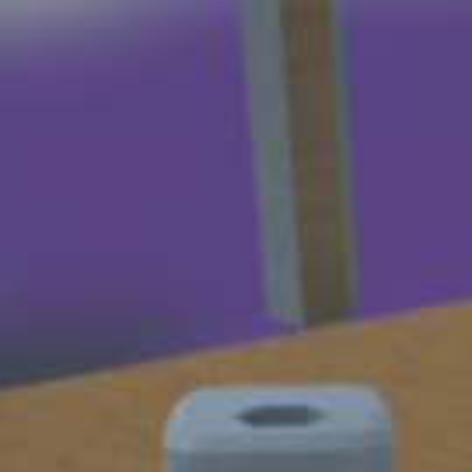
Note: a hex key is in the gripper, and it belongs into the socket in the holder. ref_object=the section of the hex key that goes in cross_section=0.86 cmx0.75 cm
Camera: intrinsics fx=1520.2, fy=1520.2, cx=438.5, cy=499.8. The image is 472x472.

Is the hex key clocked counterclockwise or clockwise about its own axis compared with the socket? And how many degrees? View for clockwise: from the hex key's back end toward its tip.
counterclockwise, 18°
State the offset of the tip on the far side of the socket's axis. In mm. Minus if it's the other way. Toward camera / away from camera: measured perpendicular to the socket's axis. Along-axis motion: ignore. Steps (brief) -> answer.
Tip at (313, 313), socket at (281, 416)
Gap along the axis ≈ 9.2 mm
Pushed straight in, it lands at (315, 411)
Its miss has a component of 3.9 px to the far side
Scale that way ≈ 2.6 px/mm
Offset = 3.9 / 2.6 = 1.5 mm
Answer: +1.5
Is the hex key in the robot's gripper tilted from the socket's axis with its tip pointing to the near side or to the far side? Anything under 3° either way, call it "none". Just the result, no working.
far side
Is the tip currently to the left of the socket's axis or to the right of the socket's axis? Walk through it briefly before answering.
Tip at (313, 313), socket at (281, 416)
Gap along the axis ≈ 9.2 mm
Pushed straight in, it lands at (315, 411)
Its miss has a component of 34.4 px right
Scale that way ≈ 10.87 px/mm
Offset = 34.4 / 10.87 = 3.2 mm
Answer: right
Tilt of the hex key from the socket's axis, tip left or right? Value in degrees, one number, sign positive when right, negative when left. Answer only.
+3
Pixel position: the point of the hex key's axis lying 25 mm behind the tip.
(293, 36)
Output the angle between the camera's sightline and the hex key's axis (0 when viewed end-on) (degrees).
65°
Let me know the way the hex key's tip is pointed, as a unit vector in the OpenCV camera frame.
[0.02, 0.85, 0.53]
